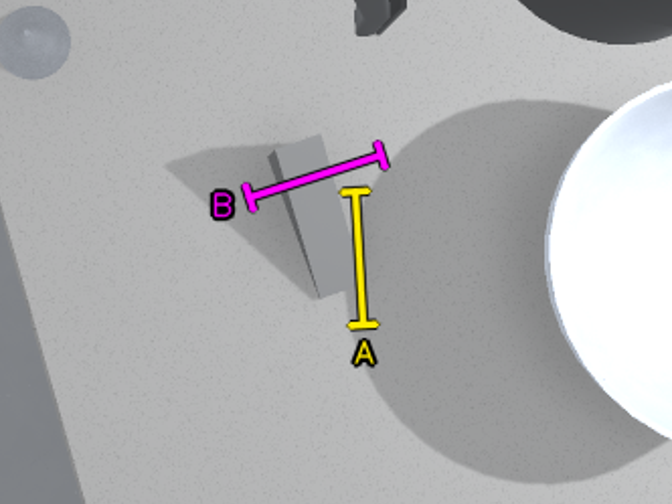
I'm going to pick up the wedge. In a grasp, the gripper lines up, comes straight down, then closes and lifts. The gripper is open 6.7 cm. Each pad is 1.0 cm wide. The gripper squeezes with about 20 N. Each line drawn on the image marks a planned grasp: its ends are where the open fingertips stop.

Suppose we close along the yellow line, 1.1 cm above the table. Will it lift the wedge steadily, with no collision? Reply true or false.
false
